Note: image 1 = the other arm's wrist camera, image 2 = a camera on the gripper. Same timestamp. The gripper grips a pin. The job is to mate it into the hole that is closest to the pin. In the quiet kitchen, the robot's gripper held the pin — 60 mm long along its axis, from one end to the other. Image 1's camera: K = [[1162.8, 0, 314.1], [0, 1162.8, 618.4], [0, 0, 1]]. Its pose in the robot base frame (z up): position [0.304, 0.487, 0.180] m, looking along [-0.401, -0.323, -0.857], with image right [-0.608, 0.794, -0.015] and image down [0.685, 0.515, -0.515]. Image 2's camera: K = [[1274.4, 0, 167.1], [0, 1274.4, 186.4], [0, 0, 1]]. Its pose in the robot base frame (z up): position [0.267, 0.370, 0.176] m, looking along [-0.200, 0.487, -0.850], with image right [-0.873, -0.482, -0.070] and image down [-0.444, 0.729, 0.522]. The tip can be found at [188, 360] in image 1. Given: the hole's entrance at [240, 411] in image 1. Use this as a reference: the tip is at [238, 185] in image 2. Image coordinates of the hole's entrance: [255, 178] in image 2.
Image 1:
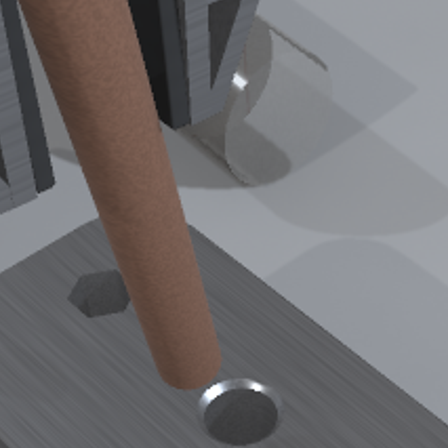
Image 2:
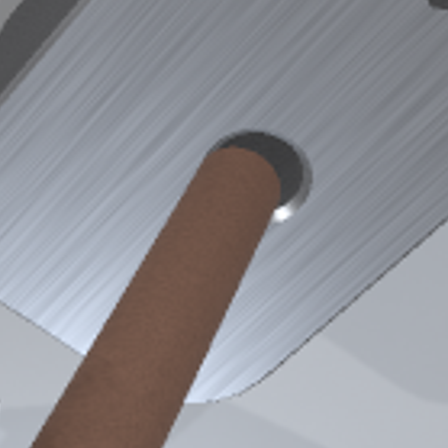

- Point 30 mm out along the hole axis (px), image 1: [218, 202]
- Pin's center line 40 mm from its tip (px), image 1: [105, 99]
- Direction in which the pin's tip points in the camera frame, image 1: [0.06, 0.30, 0.95]
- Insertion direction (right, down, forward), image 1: [0.01, 0.51, 0.86]
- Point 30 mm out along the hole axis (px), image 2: [250, 392]
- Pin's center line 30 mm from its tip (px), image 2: [117, 411]
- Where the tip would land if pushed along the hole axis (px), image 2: [240, 131]
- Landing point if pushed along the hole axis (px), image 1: [197, 416]
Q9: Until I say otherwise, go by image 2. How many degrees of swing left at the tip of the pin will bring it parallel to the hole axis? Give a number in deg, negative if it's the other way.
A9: 13.9
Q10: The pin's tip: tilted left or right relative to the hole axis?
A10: Right
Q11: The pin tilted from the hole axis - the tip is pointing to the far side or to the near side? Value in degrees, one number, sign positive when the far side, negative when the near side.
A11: 0.7
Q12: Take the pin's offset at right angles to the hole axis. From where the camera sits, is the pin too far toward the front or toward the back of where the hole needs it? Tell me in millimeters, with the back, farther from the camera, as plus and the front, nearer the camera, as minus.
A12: -5 mm
